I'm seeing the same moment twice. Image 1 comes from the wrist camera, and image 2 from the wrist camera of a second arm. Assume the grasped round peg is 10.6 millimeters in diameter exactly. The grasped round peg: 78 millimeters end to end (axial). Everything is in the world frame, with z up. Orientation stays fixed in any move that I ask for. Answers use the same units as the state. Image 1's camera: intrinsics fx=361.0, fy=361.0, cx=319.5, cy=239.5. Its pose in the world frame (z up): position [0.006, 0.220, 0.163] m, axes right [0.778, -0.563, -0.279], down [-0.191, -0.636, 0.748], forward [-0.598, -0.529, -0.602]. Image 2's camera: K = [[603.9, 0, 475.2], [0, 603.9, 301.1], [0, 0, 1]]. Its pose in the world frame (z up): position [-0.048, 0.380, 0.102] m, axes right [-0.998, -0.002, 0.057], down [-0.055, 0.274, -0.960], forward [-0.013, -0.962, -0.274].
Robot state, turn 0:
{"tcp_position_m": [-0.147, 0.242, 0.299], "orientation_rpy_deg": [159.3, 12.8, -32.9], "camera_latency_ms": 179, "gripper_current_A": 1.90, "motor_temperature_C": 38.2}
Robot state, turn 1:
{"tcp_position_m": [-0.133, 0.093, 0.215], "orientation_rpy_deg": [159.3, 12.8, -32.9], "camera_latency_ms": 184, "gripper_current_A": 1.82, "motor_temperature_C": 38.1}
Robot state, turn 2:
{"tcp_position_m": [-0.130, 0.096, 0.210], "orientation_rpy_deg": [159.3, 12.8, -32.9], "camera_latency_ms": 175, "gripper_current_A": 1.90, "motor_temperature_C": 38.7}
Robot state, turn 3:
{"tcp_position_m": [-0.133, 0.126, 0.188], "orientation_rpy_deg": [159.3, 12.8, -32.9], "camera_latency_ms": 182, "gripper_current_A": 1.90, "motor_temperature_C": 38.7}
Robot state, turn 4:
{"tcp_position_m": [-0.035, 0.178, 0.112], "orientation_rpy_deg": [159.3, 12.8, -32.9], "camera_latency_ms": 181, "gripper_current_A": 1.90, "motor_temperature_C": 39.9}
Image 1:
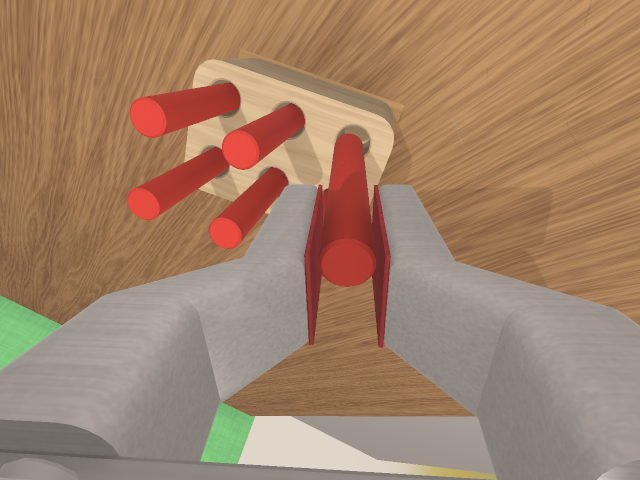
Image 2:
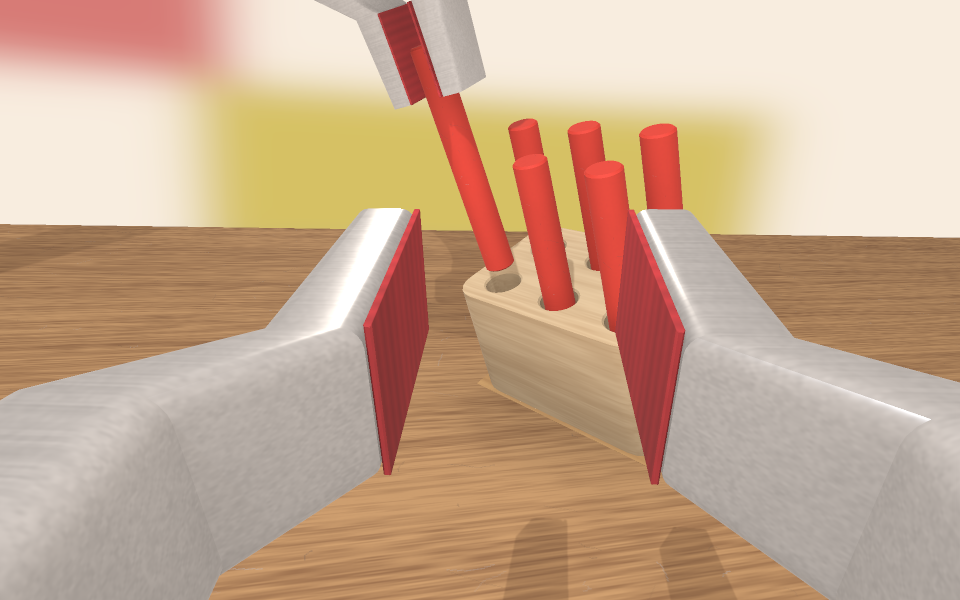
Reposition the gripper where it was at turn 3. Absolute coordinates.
[-0.133, 0.126, 0.188]
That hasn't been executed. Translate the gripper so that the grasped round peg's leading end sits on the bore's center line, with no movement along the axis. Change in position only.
[0.001, 0.000, 0.000]
